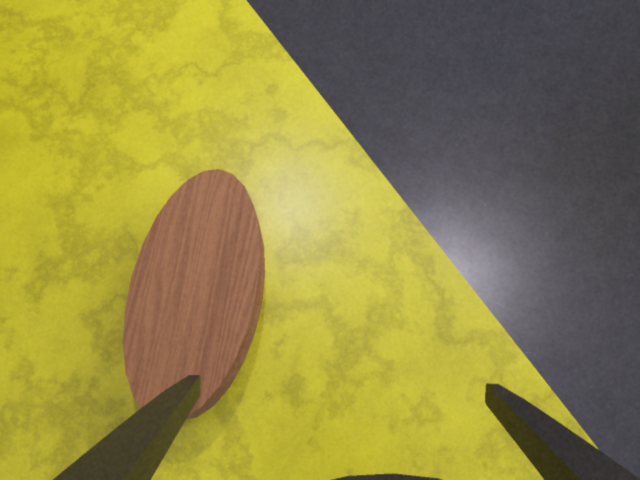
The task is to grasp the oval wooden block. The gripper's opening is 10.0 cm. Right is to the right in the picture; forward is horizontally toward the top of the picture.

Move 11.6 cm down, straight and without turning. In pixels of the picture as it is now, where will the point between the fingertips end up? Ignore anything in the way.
[331, 393]

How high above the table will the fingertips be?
4.3 cm

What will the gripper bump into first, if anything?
Nothing
